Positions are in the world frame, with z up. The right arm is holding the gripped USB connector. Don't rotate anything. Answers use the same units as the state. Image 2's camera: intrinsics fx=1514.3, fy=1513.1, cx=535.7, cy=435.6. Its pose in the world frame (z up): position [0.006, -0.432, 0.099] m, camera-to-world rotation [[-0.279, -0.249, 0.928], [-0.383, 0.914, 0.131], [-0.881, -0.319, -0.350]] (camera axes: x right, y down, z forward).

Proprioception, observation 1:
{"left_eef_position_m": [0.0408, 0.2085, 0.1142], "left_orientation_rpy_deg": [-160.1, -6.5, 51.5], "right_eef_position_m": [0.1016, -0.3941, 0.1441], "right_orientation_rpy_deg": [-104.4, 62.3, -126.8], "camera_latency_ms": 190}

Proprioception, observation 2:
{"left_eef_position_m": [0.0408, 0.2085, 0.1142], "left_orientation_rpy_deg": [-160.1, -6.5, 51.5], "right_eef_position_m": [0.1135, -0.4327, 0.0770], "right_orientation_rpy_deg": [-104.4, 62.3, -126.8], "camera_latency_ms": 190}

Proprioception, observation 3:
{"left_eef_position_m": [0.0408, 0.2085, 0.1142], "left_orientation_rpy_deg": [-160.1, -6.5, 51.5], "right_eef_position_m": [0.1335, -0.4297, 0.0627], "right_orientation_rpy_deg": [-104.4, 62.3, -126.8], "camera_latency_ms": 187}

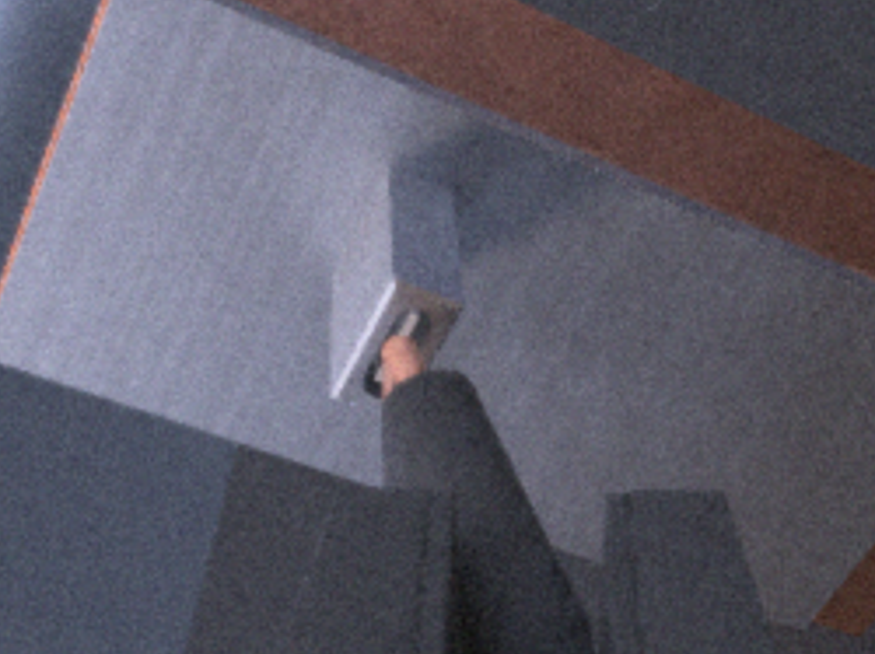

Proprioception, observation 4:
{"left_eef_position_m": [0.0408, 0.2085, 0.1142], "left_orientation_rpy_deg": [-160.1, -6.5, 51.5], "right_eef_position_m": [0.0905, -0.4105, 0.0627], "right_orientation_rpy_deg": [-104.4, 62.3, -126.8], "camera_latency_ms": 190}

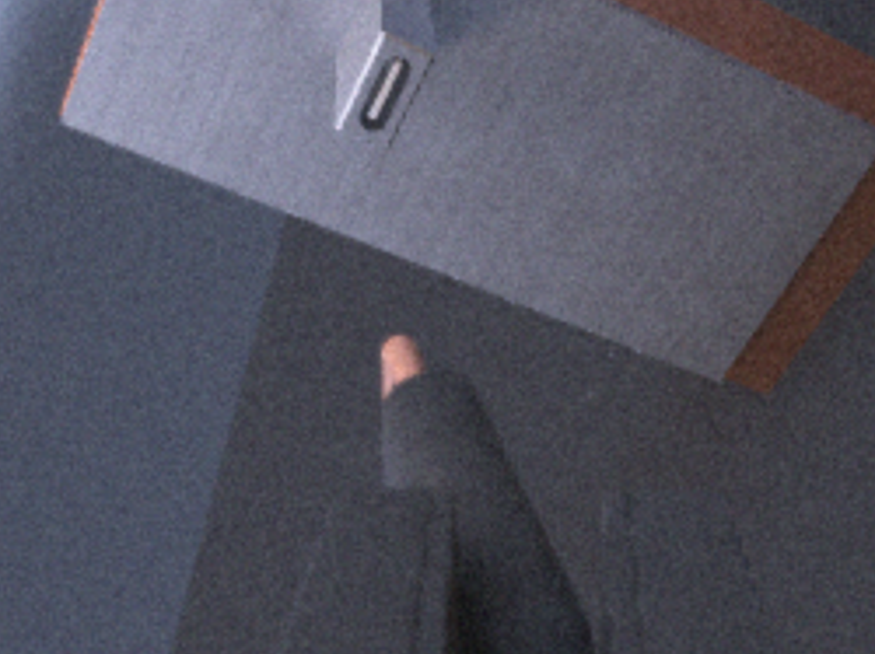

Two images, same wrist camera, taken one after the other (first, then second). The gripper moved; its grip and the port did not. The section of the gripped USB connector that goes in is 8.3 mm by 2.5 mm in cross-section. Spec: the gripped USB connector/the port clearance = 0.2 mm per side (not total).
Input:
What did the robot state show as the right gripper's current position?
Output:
[0.0905, -0.4105, 0.0627]
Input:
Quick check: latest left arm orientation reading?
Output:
[-160.1, -6.5, 51.5]
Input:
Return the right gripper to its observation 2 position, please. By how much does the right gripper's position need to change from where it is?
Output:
[0.0230, -0.0222, 0.0143]
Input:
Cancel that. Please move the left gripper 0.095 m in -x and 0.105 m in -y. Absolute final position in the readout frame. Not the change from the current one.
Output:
[-0.0542, 0.1035, 0.1142]
